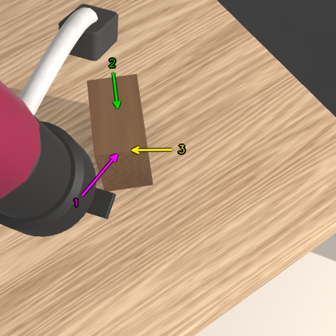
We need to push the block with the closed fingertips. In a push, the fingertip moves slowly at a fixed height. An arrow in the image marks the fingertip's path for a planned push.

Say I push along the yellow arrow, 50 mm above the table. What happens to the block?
It slides, and turns clockwise by about 25° (seen from above).

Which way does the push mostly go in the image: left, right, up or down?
left

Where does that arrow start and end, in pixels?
From (171, 149) to (132, 150)
